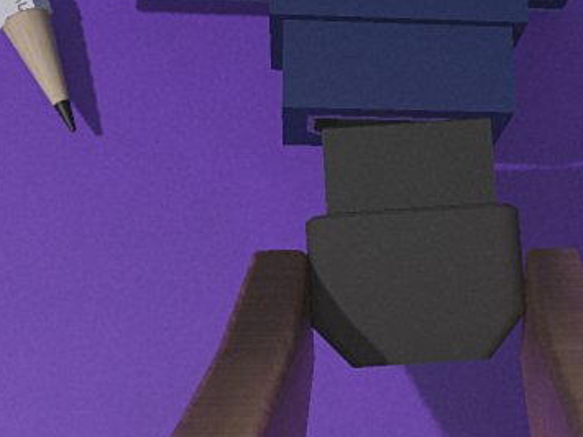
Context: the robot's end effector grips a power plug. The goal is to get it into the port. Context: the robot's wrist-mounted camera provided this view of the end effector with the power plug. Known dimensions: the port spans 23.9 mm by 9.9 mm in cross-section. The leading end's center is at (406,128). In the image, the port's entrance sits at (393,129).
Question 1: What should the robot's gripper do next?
Tilt the power plug's tail end 3° to the left and 6° nearer to the camera, pivoting on its leading end. Twist it 6° clockwise, as seen from its tail end. Move the power plug 1.8 mm to the left and 10.9 mm further from the camera. Then slide it straight in.
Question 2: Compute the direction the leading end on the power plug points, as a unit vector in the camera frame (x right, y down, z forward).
[-0.07, -0.99, 0.13]
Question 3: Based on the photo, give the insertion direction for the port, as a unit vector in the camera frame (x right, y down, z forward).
[-0.01, -0.97, 0.23]
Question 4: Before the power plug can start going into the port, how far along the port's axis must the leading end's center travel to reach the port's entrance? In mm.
3.2 mm
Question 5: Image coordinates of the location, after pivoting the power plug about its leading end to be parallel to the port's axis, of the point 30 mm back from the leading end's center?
(408,342)
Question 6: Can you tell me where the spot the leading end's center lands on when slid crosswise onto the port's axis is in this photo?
(393,150)
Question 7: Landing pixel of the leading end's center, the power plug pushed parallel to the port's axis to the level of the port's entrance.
(406,107)
